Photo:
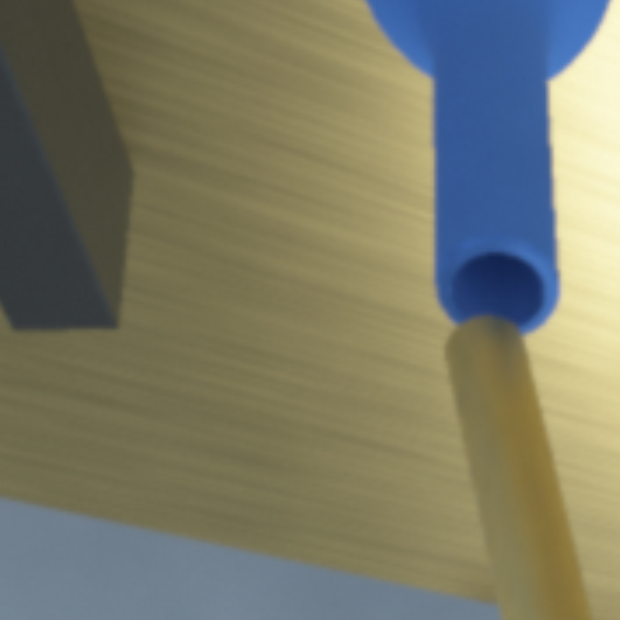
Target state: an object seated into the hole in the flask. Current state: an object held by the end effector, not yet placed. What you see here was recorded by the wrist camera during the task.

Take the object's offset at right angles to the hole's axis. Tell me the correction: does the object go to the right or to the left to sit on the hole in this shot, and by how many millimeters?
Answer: To the right, 1.4 millimeters

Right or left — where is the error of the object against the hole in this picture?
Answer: Left

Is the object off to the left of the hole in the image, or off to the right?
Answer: It's off to the left.

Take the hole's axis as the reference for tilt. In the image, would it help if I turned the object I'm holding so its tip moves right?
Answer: Yes

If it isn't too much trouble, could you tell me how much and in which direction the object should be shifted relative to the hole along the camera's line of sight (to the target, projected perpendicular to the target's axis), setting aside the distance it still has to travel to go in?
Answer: 3.4 mm toward the camera

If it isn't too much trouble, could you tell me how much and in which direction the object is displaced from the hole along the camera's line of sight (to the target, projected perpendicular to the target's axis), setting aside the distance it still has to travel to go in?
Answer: 3.4 mm away from the camera

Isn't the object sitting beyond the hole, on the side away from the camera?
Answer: Yes
